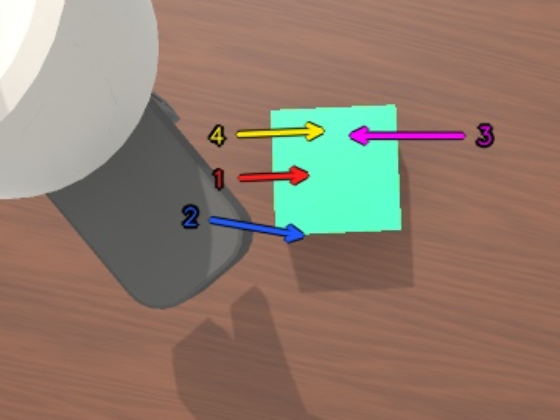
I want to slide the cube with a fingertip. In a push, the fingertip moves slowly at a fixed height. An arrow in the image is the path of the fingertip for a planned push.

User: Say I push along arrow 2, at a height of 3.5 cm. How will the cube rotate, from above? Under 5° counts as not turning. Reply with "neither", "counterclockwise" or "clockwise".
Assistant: counterclockwise

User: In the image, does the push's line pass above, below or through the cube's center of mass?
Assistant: Below it

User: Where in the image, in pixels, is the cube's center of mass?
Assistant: (336, 173)

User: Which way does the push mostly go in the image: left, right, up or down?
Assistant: right

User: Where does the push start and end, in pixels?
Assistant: From (211, 220) to (300, 235)
